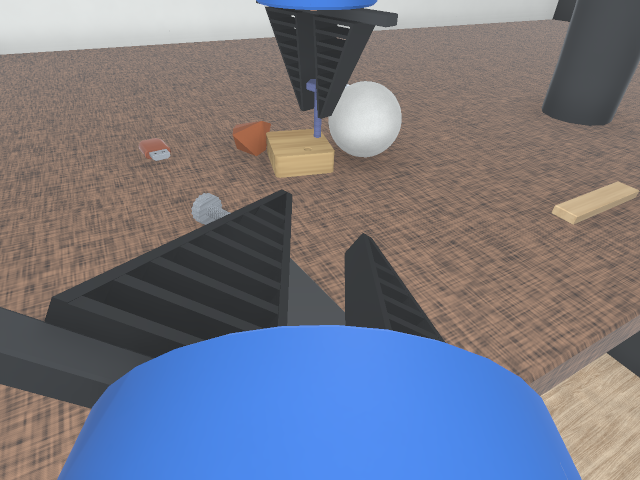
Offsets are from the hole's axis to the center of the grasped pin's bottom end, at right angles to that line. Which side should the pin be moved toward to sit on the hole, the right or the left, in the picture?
left
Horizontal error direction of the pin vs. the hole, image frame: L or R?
R
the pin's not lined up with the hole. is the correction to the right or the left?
to the left
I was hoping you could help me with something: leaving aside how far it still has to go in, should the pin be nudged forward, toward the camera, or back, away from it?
forward
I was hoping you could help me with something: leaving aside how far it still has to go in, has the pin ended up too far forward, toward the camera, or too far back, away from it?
back
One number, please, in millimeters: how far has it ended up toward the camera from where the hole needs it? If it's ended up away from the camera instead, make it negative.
-6 mm
